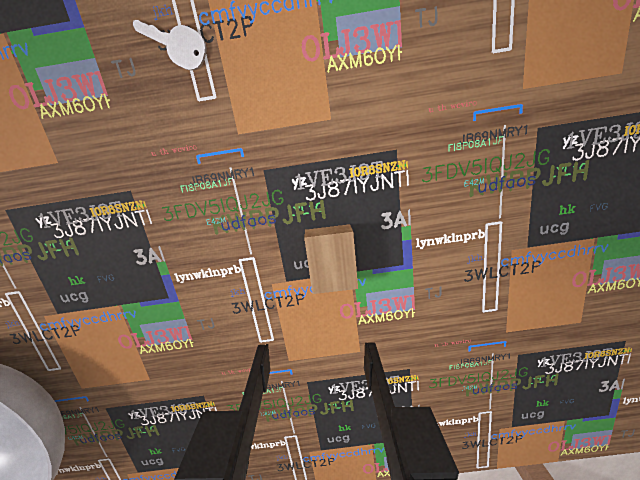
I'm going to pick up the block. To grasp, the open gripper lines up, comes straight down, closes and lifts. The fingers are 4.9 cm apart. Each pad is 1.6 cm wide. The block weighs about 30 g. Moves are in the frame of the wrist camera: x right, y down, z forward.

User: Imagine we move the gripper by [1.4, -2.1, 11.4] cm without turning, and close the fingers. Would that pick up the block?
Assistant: Yes

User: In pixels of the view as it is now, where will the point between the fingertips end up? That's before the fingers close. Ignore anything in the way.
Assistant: [333, 283]

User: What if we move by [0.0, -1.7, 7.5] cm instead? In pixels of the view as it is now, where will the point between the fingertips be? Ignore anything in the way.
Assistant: [317, 295]

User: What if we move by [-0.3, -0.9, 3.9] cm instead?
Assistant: [312, 317]
